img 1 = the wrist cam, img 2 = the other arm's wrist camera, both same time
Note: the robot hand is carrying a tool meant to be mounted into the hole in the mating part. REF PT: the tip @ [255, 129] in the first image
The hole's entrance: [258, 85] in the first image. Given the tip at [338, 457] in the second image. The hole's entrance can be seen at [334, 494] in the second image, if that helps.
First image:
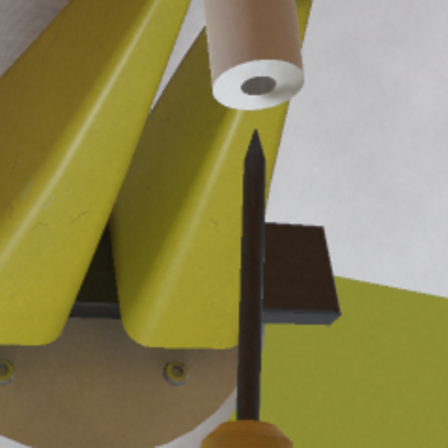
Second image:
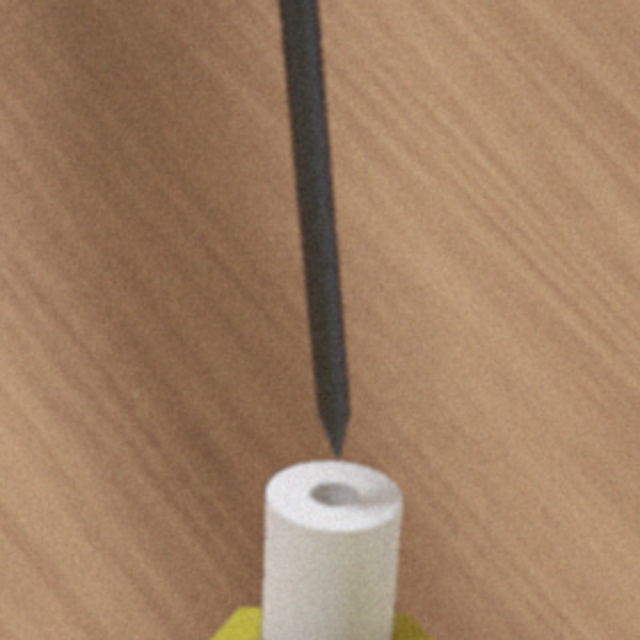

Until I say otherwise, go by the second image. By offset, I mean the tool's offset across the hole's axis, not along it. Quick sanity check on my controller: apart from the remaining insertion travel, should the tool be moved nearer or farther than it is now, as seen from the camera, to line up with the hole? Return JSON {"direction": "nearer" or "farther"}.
{"direction": "farther"}
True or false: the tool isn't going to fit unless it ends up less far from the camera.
False
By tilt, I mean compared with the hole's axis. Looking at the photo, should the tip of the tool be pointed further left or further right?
It should be pointed further left.
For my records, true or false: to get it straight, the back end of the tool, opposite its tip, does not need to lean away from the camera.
False
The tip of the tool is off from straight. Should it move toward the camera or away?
toward
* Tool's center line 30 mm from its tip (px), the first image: [249, 370]
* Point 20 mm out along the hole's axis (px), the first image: [276, 244]
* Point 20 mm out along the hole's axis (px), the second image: [347, 262]
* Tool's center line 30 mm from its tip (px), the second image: [305, 76]
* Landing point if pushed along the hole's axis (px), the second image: [335, 507]
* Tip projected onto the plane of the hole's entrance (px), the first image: [251, 94]
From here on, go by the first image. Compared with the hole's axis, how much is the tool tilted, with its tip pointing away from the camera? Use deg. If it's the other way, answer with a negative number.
+1.2
